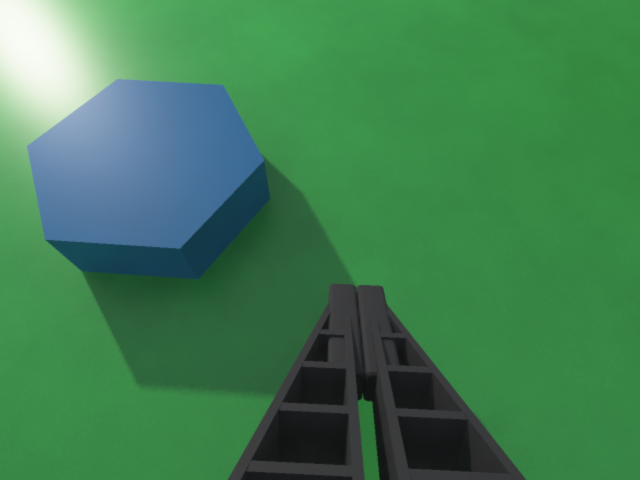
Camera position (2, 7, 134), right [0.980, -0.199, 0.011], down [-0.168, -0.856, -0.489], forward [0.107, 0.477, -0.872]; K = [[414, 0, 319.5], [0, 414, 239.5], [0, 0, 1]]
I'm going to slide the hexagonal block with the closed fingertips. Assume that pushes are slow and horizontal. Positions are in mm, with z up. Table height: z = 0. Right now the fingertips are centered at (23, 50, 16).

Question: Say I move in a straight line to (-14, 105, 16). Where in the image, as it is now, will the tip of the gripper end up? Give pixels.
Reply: (218, 172)

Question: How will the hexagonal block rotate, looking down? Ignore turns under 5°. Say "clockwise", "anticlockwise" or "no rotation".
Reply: anticlockwise
